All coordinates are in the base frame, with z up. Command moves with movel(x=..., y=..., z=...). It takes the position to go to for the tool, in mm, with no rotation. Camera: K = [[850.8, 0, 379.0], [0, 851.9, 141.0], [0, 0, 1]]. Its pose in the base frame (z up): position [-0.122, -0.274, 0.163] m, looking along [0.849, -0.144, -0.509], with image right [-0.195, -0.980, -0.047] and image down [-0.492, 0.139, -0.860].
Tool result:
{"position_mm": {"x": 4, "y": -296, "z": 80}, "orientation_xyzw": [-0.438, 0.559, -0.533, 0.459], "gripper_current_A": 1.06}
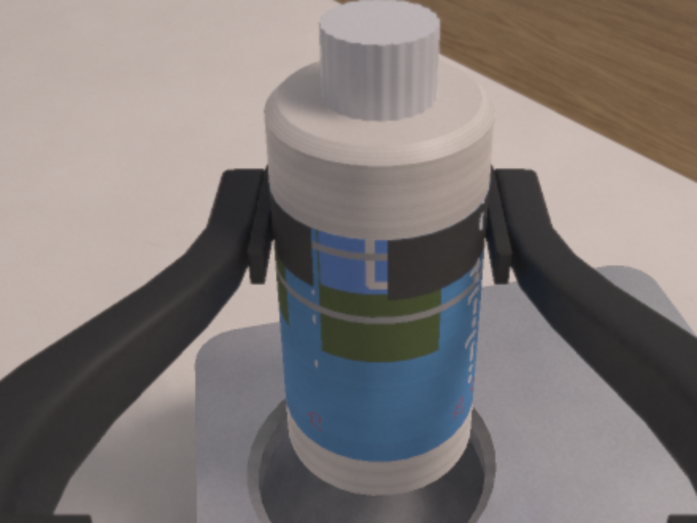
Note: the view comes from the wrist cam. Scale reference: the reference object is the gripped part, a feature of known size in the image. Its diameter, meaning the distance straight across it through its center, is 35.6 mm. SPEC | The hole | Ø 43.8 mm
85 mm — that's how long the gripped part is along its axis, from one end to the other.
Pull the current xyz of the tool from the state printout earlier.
{"x": 4, "y": -296, "z": 80}

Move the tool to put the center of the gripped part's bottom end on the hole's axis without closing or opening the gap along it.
movel(x=-1, y=-293, z=80)

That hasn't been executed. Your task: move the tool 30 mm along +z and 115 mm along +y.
movel(x=4, y=-181, z=110)
